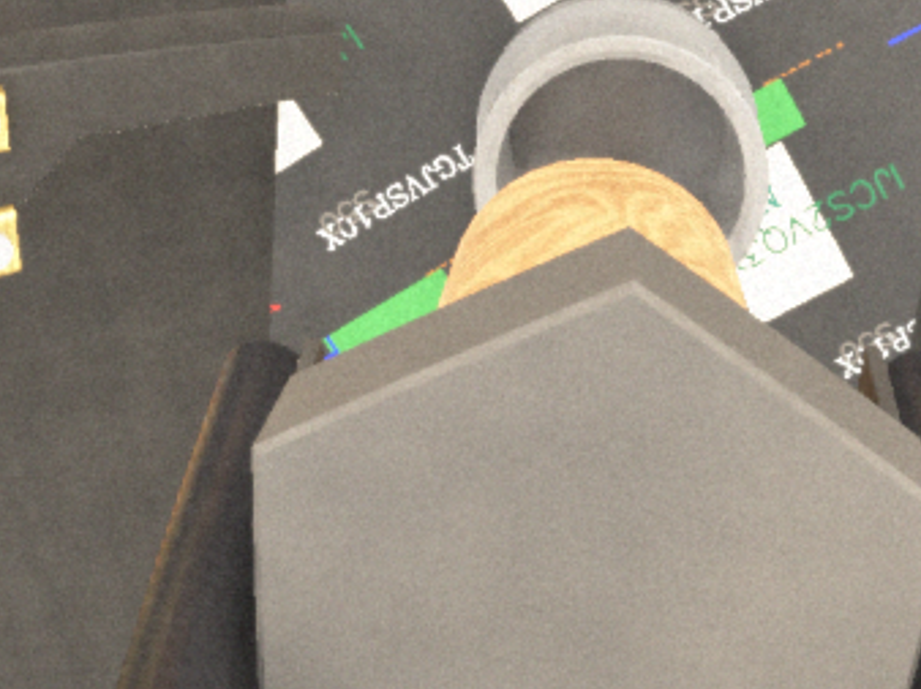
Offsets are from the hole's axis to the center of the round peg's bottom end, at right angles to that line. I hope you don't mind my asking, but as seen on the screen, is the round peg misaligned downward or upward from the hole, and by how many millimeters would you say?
Downward, 6 mm
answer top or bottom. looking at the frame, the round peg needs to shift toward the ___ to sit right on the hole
top
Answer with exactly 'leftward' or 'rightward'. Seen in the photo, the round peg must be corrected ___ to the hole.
rightward
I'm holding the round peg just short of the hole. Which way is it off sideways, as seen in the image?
Left.
